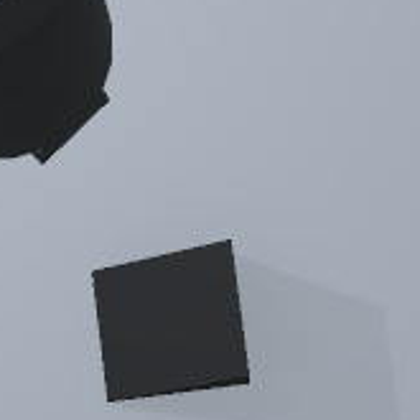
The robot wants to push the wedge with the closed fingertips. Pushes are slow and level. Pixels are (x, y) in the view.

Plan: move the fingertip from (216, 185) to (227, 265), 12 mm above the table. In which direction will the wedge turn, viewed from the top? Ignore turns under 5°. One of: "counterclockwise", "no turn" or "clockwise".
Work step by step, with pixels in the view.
In the view, it goes mostly down.
The center of mass is at (188, 321).
The push's line passes right of the center of mass.
Pushing down, right of the center of mass, turns it clockwise.
Answer: clockwise
